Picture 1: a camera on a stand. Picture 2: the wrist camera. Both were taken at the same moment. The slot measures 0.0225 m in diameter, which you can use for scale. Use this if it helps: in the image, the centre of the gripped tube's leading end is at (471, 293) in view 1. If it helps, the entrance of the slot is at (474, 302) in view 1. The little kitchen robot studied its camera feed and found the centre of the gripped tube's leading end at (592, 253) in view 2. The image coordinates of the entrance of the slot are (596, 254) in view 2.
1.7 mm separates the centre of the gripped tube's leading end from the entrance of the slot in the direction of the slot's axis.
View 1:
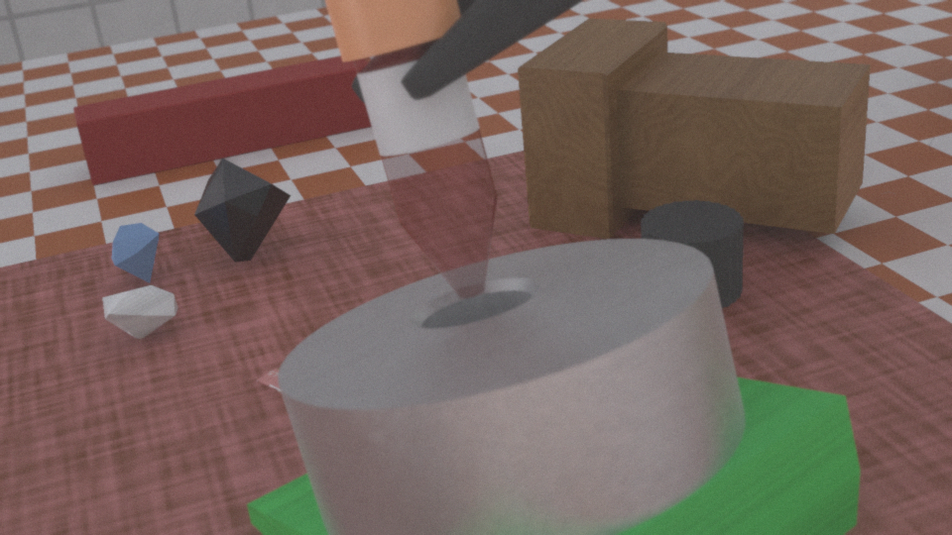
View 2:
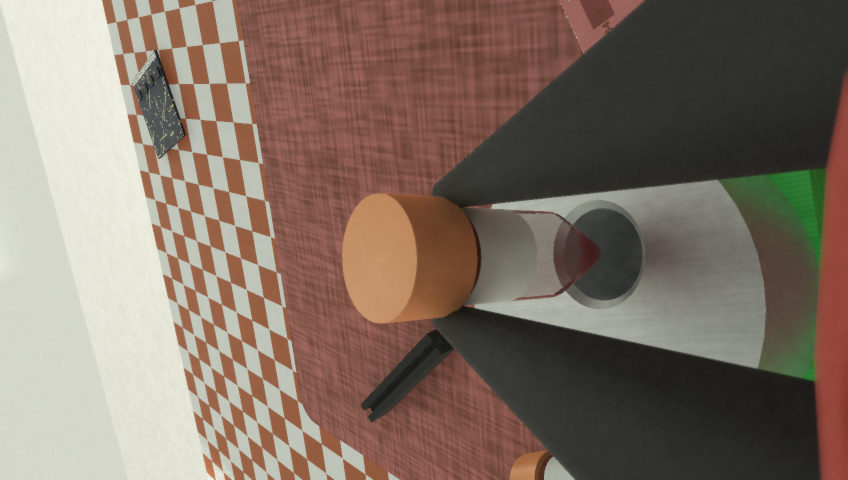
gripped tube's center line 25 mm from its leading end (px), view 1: (438, 170)

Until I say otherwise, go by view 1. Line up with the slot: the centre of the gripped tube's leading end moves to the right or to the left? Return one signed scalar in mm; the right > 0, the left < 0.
0.1
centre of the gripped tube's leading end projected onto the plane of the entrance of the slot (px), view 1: (474, 301)
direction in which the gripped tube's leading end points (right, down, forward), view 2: [0.78, 0.00, 0.63]
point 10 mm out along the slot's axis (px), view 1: (461, 253)
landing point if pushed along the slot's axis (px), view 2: (596, 253)

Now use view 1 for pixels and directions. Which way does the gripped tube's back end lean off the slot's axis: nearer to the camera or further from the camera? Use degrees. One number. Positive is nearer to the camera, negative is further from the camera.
0
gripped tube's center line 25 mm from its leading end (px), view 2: (521, 255)
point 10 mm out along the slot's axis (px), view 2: (570, 255)

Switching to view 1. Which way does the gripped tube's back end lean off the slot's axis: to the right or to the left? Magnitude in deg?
0°

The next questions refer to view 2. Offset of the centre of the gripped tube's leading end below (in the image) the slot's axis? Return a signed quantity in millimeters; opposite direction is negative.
-0.3
